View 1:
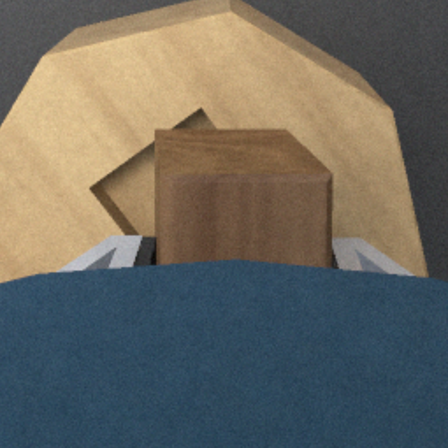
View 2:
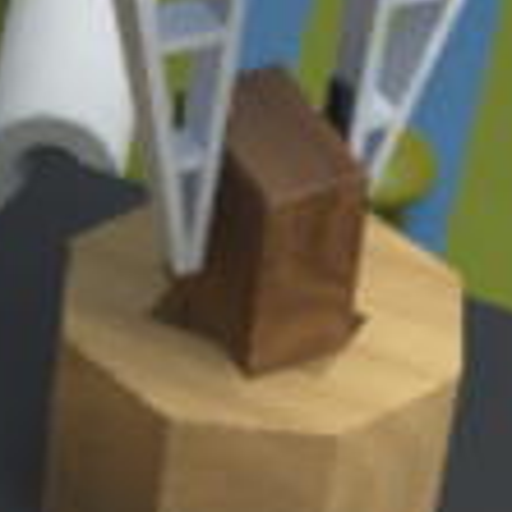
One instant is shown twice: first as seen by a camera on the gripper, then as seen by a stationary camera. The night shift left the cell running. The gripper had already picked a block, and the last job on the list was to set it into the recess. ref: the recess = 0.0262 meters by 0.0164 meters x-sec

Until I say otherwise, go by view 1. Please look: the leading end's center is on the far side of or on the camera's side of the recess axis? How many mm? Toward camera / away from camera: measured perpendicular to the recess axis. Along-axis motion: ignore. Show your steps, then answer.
View 1: leading end at (219, 234), recess at (210, 234)
View 2: leading end at (253, 311), recess at (257, 316)
Let g be the gap along the axis, d the offset away from view 1's camera, and s the offset to the right in view 1
s ≈ 1.0 mm
In view 1 it looks 0.0 mm out along the axis: 0.29 g + 0.96 d - 0.01 s = 0.0
In view 2 it looks 0.6 mm out along the axis: 0.81 g + 0.49 d - 0.33 s = 0.6
Solving: g = 1.4 mm, d = -0.4 mm
=> Camera's side, 0.4 mm
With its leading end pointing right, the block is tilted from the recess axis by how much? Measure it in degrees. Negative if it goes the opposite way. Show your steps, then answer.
Leading end at (219, 234)
10 mm back along its center line: (226, 255)
If it were straight, that would be at (219, 261)
The difference has a component of 6.7 px right
At about 9.22 px/mm, that's 6.7 / 9.22 = 0.7 mm
Its tail end leans asin(0.7 / 10) = 4° that way, so its leading end points left
=> -4
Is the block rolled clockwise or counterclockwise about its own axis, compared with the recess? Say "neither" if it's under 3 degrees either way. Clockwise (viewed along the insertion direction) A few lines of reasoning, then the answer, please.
Across its leading end, its midline runs from (159, 235) to (278, 233)
Matched to the recess, that would run from (171, 270) to (267, 199)
So it's rolled about 37° clockwise
=> Clockwise
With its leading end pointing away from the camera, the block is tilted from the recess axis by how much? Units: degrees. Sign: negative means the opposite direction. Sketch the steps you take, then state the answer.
Leading end at (219, 234)
10 mm back along its center line: (226, 255)
If it were straight, that would be at (219, 261)
The difference has a component of 5.8 px towards the camera
At about 8.86 px/mm, that's 5.8 / 8.86 = 0.7 mm
Its tail end leans asin(0.7 / 10) = 4° that way, so its leading end points away from the camera
=> 4
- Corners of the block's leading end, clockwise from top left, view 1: (160, 134), (279, 133), (277, 331), (159, 334)
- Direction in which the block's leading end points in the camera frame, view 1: [-0.12, -0.10, 0.99]
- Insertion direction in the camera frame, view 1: [-0.04, -0.17, 0.99]
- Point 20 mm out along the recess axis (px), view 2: (274, 195)
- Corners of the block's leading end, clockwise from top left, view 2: (166, 272), (257, 244), (341, 351), (248, 381)
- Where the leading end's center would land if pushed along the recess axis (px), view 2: (251, 320)
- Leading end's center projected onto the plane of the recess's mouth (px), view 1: (219, 231)
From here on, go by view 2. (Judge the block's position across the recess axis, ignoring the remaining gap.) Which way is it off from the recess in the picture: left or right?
Left
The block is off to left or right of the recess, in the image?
Left
